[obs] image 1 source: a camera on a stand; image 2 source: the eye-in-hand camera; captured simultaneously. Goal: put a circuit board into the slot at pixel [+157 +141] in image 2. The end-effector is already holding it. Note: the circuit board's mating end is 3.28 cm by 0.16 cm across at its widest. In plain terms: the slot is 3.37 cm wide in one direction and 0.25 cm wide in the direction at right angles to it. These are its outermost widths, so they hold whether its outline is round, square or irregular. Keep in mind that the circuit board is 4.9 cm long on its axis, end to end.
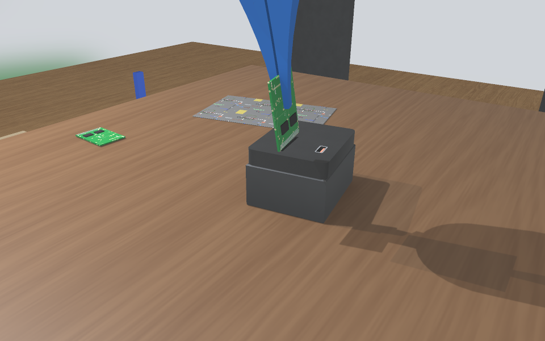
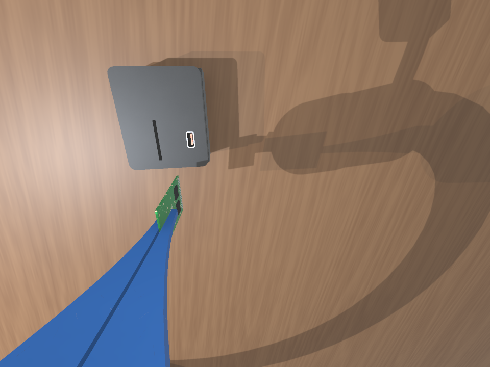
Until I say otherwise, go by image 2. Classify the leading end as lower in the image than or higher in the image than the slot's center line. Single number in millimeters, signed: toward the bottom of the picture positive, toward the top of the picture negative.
+40.5
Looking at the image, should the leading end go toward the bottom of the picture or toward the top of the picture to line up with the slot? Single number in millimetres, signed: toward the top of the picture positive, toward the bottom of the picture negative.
+40.5
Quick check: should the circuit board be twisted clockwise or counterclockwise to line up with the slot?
counterclockwise
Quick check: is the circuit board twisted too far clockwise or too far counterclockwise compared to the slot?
clockwise
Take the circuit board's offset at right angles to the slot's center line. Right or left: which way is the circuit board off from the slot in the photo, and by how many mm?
Right, 17.2 mm
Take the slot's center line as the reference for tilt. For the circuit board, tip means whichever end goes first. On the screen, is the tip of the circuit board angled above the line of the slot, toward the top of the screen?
Yes
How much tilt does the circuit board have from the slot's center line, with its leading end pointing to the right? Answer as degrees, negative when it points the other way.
+6
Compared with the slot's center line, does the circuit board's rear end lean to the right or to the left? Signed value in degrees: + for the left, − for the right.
+6
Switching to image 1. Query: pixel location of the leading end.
x=288, y=141
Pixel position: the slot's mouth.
x=289, y=143
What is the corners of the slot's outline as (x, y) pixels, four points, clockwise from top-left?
x=279, y=150, x=295, y=136, x=298, y=137, x=282, y=151
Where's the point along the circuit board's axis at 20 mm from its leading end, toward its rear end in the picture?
x=285, y=115
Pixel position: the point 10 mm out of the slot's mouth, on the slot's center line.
x=289, y=132
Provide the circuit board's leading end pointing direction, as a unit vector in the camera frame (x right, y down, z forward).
[0.14, 0.87, 0.47]
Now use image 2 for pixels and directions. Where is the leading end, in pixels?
x=180, y=192
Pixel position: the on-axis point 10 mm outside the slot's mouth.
x=154, y=143
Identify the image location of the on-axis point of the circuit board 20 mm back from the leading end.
x=173, y=206
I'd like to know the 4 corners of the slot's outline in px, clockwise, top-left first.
x=152, y=120, x=155, y=120, x=162, y=160, x=159, y=160
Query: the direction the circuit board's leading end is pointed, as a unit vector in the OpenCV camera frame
[-0.02, -0.47, 0.88]
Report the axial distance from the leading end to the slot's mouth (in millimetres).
19.5 mm
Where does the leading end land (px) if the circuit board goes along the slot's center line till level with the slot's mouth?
x=183, y=184
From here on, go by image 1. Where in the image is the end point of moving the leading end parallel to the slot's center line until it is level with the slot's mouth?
x=288, y=166
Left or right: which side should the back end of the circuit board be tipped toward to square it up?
Right
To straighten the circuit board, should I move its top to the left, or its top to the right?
Top to the right
